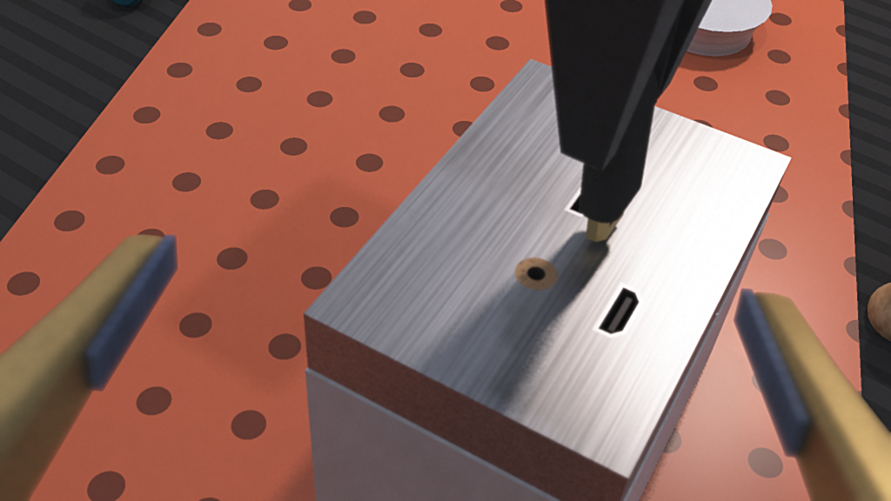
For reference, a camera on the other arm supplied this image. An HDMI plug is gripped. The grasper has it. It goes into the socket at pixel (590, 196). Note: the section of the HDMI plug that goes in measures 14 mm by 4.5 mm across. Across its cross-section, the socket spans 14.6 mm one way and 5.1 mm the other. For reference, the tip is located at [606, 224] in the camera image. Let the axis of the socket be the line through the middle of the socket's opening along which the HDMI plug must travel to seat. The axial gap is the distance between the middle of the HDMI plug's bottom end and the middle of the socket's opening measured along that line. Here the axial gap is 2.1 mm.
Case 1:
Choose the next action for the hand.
Swing the HDMI plug's top 5° right, pivoting on its tip. Turn it 2° counterclockwise, as seen from its top. Move the HDMI plug 5.5 mm left and 10.8 mm away from the camera. Then slide it straight in.
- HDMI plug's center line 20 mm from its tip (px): [615, 162]
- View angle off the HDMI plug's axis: 46°
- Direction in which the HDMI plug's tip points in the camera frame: [0.02, 0.69, 0.72]
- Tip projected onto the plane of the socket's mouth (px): [605, 230]
